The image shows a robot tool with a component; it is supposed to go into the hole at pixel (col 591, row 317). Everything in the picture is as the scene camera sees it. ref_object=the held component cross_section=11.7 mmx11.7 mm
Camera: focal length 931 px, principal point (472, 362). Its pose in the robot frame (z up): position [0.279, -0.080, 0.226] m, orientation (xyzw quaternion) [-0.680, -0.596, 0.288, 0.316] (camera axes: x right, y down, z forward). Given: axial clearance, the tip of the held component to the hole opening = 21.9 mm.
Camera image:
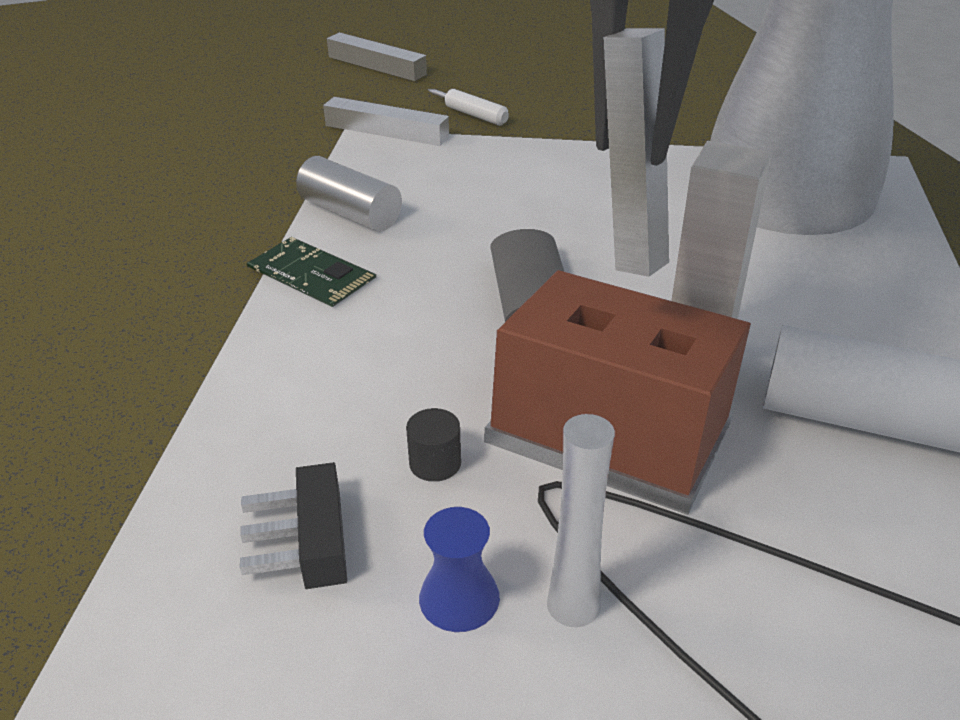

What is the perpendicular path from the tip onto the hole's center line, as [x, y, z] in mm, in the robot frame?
[-7.1, -11.7, 0.1]
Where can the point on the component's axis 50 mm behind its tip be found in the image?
(636, 100)
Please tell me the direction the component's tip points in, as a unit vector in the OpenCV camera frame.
[0.12, 0.87, 0.47]
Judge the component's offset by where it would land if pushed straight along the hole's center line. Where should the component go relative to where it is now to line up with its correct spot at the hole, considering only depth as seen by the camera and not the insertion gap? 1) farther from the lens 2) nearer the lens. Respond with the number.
1
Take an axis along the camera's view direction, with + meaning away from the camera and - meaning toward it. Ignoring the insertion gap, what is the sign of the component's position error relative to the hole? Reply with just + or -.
-
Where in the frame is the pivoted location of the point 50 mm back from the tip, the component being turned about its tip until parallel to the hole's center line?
(668, 103)
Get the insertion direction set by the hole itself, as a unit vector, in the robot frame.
[0.10, -0.07, -0.99]
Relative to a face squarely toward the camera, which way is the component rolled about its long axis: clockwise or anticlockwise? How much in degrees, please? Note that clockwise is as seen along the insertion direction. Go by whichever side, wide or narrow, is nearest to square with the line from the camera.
clockwise, 32°
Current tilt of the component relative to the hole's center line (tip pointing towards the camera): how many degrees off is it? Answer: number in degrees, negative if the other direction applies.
3
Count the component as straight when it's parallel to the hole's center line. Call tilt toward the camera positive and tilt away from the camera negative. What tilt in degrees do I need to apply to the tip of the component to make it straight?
-3°
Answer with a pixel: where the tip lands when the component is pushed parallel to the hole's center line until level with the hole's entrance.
(632, 328)
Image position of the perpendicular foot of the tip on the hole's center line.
(599, 256)
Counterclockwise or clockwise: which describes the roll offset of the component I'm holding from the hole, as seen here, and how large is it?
Clockwise, 12°.
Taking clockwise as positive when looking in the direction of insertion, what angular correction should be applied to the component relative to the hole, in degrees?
-12°
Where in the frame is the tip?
(642, 266)
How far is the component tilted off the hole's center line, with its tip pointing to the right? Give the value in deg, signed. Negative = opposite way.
10
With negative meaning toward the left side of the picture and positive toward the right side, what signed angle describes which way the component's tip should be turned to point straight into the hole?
-10°
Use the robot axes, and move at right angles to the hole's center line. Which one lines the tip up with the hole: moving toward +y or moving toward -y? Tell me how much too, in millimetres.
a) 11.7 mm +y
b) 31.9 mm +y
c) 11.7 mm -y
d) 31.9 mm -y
c
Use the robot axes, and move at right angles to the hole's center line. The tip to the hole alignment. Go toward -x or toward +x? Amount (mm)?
-x, 7.1 mm
